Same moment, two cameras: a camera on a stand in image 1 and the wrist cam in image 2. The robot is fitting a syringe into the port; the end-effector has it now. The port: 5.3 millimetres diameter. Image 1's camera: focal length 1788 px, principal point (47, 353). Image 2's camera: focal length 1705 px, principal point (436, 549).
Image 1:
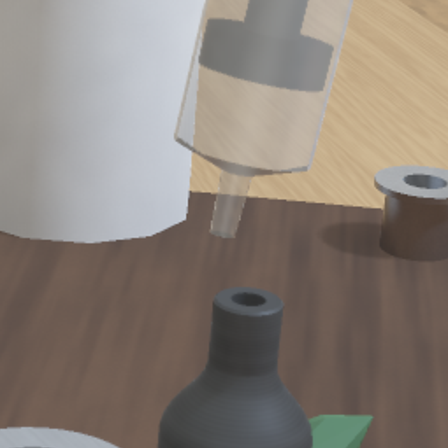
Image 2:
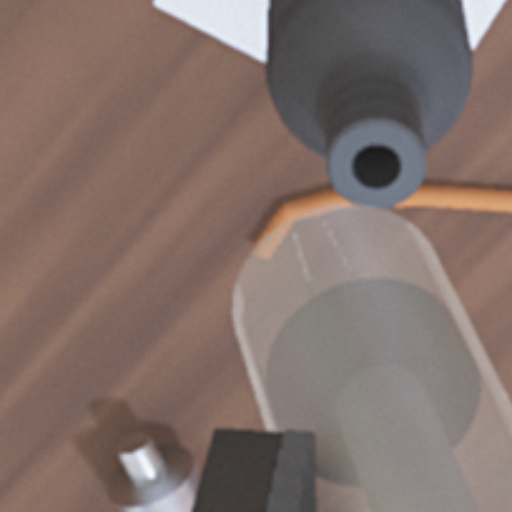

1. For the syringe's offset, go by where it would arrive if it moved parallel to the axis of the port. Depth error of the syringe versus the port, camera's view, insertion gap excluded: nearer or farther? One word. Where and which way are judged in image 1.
nearer
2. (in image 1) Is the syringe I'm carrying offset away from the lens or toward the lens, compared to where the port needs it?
It's offset toward the lens.
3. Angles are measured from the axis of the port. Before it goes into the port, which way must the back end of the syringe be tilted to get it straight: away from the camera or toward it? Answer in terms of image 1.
The back end must be tilted 8° toward the camera.
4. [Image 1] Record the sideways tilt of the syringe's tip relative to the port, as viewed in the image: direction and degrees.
Left, 8°
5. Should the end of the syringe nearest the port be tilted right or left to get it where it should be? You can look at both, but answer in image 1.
right
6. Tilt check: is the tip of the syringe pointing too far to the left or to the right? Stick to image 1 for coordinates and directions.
left
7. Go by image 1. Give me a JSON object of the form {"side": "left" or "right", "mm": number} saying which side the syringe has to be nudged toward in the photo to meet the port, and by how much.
{"side": "right", "mm": 5}
